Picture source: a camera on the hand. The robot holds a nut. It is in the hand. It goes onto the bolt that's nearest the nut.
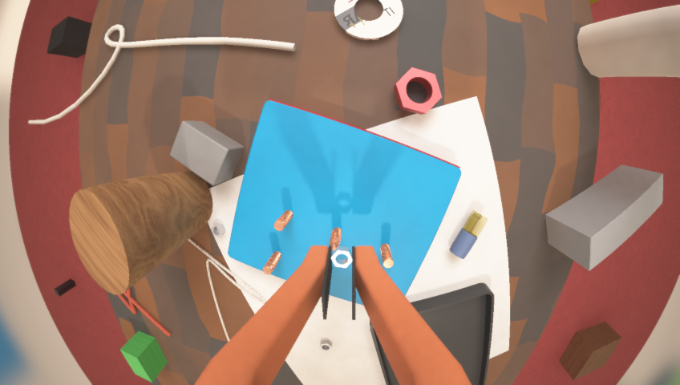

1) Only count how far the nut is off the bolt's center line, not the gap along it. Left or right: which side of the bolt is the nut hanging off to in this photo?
right
